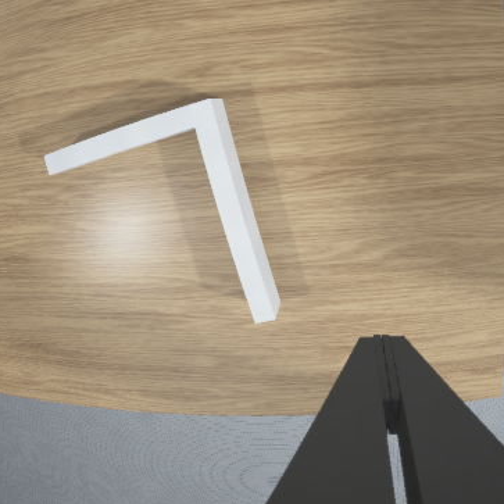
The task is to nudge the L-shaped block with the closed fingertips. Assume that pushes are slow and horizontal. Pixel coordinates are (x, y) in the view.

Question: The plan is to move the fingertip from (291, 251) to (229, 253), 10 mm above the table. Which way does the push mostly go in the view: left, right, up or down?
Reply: left

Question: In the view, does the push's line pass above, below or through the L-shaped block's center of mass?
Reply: Below it

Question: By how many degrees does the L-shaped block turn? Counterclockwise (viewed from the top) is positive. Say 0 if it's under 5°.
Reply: -18
